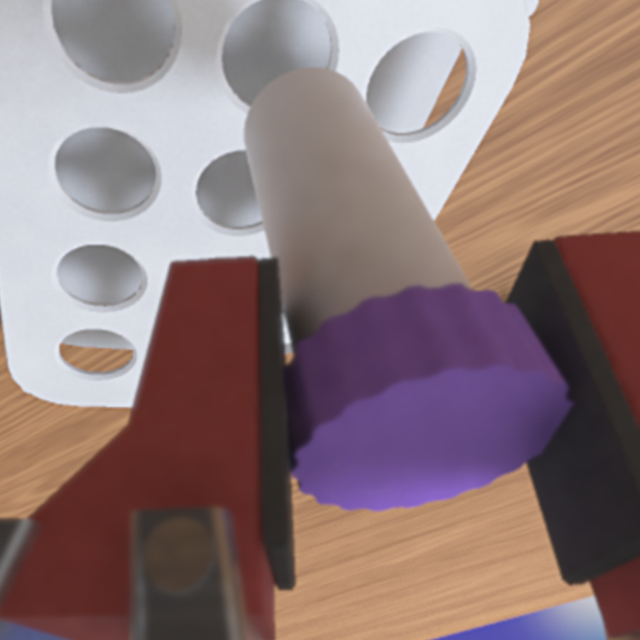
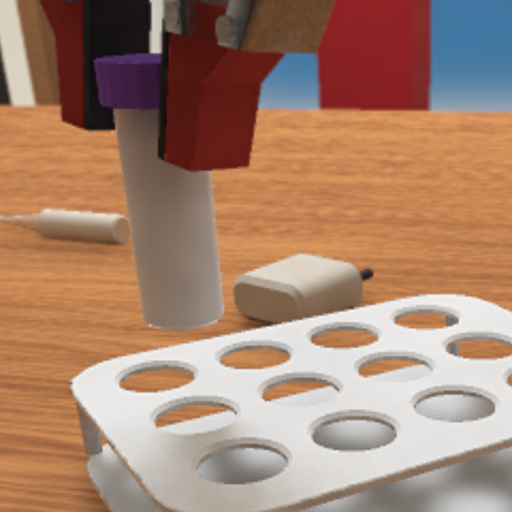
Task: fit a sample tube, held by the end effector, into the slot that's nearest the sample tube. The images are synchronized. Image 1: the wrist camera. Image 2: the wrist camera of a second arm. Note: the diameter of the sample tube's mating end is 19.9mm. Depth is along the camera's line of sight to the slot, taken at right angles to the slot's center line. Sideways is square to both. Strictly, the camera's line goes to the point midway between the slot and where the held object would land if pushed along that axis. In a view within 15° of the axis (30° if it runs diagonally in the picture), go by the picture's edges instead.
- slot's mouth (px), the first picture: (278, 60)
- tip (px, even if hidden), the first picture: (304, 128)
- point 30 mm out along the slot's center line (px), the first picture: (308, 139)
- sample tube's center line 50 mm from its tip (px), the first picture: (400, 376)
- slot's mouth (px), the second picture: (195, 413)
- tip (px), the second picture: (184, 318)
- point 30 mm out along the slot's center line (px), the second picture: (181, 302)
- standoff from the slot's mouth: 26 mm
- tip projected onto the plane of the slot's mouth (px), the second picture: (195, 413)
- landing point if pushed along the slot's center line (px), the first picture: (278, 61)
